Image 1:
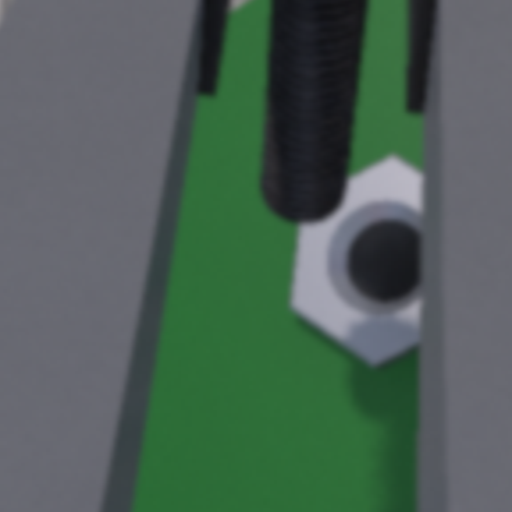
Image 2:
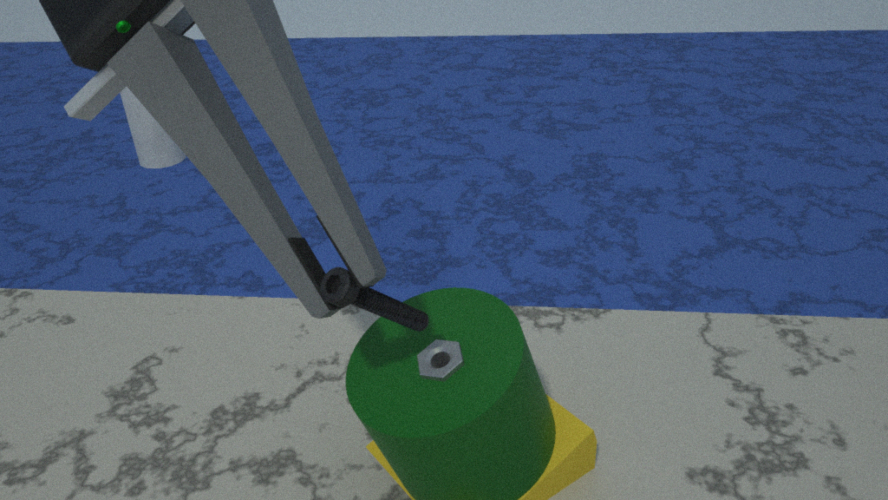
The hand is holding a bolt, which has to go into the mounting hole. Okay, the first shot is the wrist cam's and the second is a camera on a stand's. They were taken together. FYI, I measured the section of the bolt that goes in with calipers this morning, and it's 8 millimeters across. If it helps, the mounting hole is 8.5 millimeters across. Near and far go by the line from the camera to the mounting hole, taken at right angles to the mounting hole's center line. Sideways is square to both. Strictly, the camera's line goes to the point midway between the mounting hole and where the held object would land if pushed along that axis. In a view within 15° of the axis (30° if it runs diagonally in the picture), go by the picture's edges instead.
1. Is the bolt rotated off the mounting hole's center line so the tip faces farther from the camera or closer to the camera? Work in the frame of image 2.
farther
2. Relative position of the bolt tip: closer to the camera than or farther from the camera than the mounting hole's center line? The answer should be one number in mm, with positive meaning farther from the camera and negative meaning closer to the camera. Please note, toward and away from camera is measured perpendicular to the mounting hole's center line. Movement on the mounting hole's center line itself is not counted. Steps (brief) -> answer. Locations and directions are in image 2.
Image 2: tip at (421, 321), mounting hole at (439, 357)
Image 1: tip at (303, 189), mounting hole at (382, 257)
Let g be the gap along the axis, d the offset away from image 2's camera, and s the offset to the right in image 2
s ≈ -0.2 mm
In image 2 it looks 15.4 mm out along the axis: 0.69 g + 0.73 d = 15.4
In image 1 it looks 9.2 mm out along the axis: 0.37 g - 0.64 d + 0.67 s = 9.2
Solving: g = 23.4 mm, d = -1.0 mm
Final answer: -1.0
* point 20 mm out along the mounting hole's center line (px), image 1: (315, 209)
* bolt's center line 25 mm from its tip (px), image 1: (317, 23)
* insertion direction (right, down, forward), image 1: [0.32, 0.32, 0.89]
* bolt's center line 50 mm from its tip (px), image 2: (338, 286)
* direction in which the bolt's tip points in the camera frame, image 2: [0.52, 0.31, 0.79]
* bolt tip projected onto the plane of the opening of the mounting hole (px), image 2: (439, 359)
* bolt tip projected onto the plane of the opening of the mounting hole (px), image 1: (382, 247)
